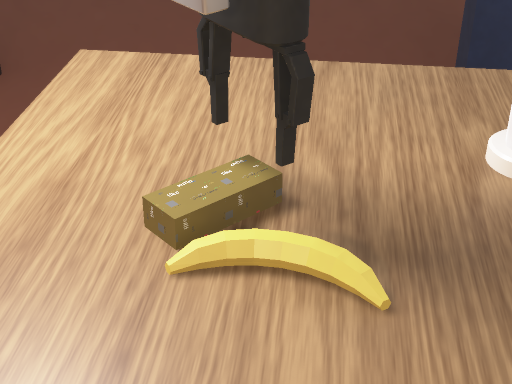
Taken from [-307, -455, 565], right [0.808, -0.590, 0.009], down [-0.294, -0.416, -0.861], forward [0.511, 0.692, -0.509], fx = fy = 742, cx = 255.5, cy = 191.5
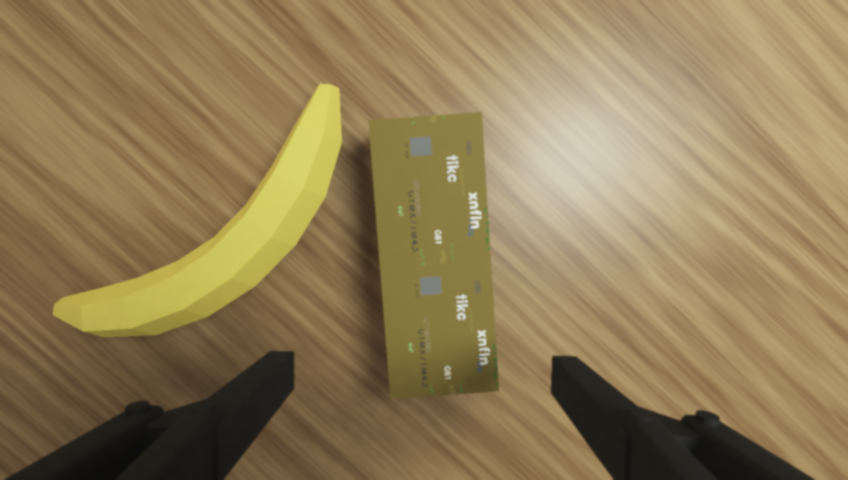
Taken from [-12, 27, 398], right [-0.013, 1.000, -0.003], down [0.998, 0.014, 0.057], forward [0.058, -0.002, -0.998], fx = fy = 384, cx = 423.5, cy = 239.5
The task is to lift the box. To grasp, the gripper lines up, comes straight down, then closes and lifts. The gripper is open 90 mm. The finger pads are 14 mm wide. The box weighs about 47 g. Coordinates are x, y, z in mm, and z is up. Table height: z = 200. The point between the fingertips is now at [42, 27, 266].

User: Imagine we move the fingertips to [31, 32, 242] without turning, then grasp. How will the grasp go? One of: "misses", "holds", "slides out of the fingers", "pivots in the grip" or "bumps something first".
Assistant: misses

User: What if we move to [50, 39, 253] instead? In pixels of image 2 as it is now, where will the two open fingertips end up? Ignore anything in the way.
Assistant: [337, 377] and [570, 381]

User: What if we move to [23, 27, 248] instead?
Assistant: [309, 303] and [537, 307]

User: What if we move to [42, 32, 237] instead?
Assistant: [329, 343] and [540, 346]

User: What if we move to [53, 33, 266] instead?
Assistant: [312, 399] and [568, 403]

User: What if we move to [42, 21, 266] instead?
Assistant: [276, 370] and [533, 374]

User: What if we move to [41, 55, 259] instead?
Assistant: [378, 359] and [622, 363]

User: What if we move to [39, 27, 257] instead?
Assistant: [302, 351] and [543, 355]

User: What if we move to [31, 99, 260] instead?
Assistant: [497, 335] and [744, 339]
